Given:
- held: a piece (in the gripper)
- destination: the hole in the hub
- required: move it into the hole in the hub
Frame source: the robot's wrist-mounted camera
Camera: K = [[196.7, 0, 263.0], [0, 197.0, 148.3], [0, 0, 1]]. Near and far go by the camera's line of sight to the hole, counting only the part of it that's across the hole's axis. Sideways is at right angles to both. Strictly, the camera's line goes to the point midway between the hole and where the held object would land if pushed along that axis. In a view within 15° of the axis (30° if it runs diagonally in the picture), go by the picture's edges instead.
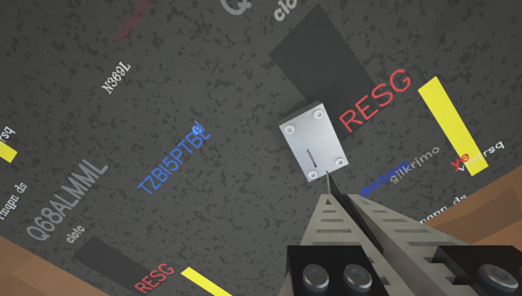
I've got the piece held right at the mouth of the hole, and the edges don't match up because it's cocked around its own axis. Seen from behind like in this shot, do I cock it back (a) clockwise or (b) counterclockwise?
b
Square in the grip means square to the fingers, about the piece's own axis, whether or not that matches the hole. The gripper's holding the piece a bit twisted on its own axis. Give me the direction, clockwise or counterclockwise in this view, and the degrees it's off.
Counterclockwise, 12°
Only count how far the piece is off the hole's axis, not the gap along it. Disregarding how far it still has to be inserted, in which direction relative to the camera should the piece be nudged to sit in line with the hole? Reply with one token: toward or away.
away
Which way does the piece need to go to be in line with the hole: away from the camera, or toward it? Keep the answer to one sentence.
It needs to go away from the camera.
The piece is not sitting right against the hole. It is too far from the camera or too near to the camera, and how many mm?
Too near to the camera, by 11.4 mm.
